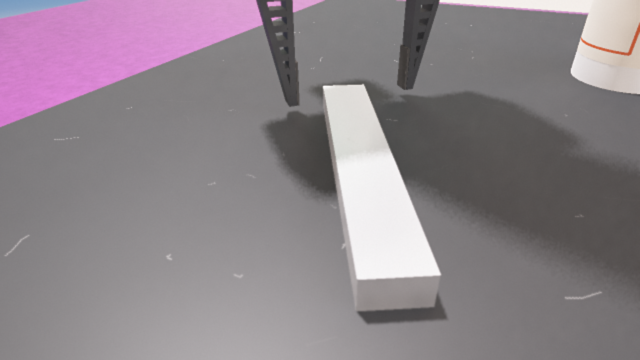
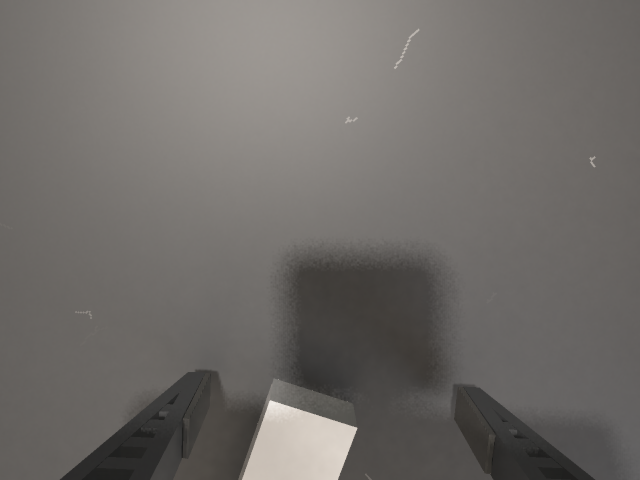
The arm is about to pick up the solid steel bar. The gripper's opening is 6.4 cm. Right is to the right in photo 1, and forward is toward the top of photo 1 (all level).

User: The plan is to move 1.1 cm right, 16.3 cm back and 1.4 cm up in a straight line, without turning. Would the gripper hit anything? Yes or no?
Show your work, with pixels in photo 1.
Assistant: Path of the gripper's tip: (350, 94) to (440, 296)
Height above the table: 0.6 cm to 2.0 cm
Nothing is in the way.
Answer: No
